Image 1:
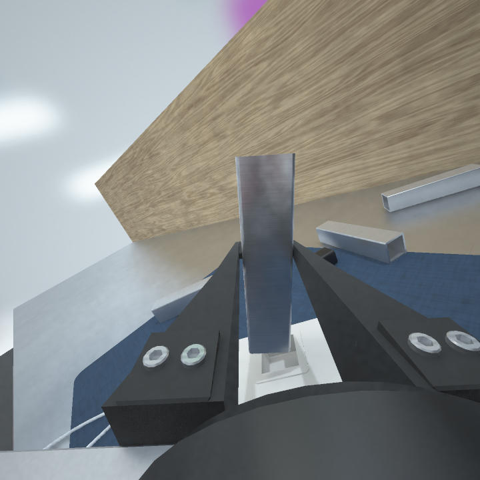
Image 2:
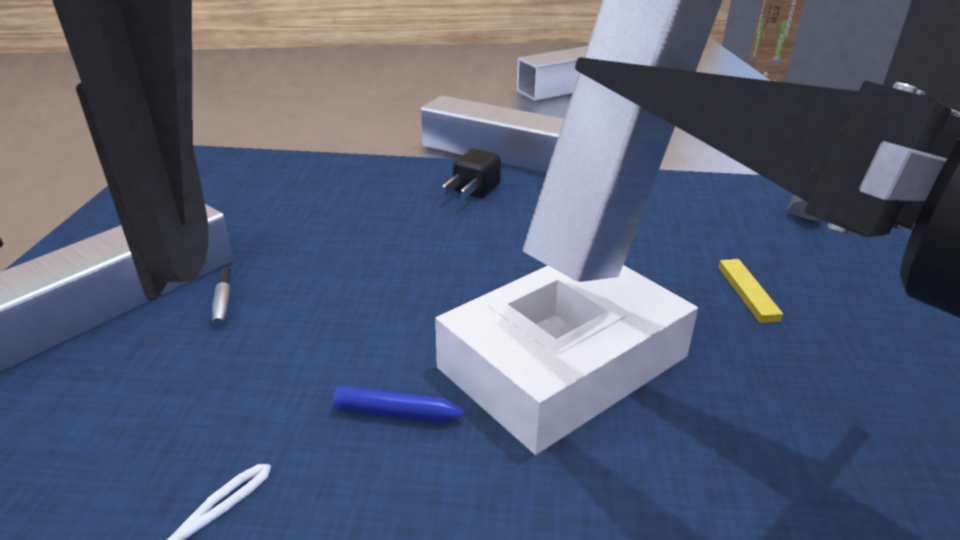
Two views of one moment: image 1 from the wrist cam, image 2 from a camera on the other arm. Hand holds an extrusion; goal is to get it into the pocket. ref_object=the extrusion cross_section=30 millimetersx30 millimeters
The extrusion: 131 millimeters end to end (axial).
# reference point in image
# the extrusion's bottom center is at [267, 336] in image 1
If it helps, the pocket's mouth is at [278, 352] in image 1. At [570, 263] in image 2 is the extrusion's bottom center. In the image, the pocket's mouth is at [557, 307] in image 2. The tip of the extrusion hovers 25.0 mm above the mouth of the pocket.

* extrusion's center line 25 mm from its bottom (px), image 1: [267, 310]
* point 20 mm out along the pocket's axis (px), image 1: [269, 335]
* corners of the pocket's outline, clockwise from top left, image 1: [261, 342], [293, 334], [298, 365], [261, 373]
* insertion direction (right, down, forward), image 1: [0.40, 0.86, 0.32]
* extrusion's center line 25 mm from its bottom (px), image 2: [591, 204]
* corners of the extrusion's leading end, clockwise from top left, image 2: [520, 249], [565, 246], [621, 277], [577, 282]
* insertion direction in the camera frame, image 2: [-0.01, 0.84, 0.55]
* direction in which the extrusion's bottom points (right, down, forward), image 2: [-0.27, 0.90, 0.33]
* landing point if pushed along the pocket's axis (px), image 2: [566, 313]
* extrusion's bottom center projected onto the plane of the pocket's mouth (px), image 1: [278, 358]

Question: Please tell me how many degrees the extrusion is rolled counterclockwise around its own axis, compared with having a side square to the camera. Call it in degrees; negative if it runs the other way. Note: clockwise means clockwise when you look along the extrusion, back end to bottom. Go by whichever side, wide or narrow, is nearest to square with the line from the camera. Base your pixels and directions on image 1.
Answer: +5

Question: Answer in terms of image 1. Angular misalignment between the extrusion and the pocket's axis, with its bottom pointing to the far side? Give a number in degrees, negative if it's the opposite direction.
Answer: +6

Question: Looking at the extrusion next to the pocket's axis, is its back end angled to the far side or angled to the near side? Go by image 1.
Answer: near side

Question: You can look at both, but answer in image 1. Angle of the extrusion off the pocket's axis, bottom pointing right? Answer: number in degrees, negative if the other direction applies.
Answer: -19

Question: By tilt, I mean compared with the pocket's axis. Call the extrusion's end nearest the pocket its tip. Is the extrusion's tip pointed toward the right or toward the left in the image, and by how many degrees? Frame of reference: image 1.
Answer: Toward the left, 19°

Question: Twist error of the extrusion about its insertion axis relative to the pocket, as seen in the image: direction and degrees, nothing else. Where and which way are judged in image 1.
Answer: counterclockwise 4°

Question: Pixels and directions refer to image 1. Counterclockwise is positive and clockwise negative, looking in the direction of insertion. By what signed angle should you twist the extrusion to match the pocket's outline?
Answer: -4°

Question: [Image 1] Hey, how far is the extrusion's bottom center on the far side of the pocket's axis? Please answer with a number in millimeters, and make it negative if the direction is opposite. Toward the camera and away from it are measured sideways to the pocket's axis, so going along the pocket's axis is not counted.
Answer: -5.1

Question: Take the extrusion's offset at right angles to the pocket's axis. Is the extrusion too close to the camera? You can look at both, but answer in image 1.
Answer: Yes.

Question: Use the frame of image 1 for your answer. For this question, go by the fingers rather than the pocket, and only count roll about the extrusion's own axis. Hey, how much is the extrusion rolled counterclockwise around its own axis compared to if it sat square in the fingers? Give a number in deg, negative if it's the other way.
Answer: 0

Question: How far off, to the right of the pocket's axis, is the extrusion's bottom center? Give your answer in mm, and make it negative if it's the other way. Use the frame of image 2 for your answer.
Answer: +3.9
